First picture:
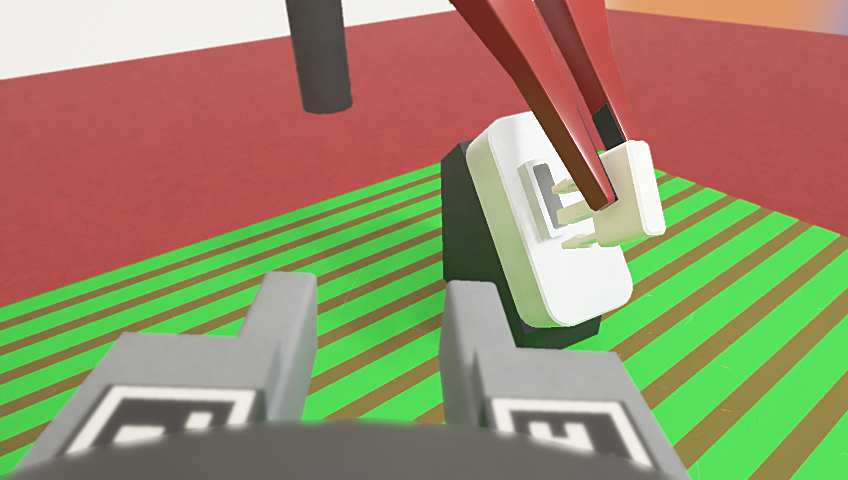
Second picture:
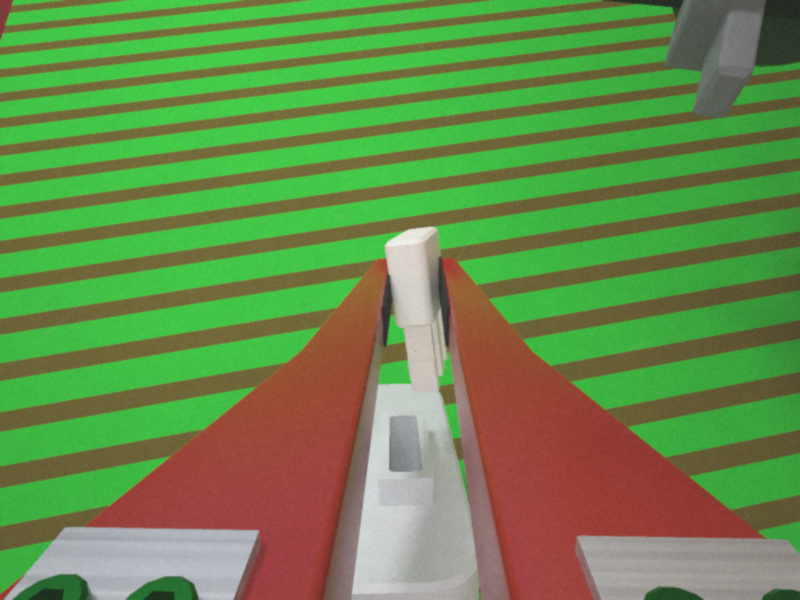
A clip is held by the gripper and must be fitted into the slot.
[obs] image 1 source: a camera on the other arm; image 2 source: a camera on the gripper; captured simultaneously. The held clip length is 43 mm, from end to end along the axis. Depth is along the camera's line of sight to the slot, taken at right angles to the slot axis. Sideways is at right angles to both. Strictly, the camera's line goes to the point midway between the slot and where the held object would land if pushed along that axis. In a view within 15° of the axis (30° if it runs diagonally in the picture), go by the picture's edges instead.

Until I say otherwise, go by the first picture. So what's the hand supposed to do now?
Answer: Tilt the clip's back end 7° toward the camera, pivoting on its leading end. Turn it 12° counterclockwise, as seen from its back end. Move the clip 10.9 mm up in the image and 10.0 mm away from the camera. Then guide it straight in.

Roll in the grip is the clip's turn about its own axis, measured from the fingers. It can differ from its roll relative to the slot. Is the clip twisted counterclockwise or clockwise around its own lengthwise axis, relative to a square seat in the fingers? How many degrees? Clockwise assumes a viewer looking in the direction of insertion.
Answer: Clockwise, 9°
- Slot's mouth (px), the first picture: [550, 195]
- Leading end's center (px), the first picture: [563, 217]
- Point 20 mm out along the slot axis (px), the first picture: [577, 183]
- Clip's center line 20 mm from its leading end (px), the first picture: [599, 204]
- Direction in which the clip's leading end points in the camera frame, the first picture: [-0.42, 0.21, 0.88]
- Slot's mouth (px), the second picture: [404, 440]
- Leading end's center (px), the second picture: [431, 373]
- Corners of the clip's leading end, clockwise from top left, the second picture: [425, 357], [447, 356], [438, 391], [412, 392]
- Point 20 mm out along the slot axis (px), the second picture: [403, 375]
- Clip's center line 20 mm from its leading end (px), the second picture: [423, 310]
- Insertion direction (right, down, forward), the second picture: [0.02, 0.97, 0.23]
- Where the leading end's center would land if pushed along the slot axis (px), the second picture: [431, 420]
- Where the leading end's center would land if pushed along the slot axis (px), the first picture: [543, 225]
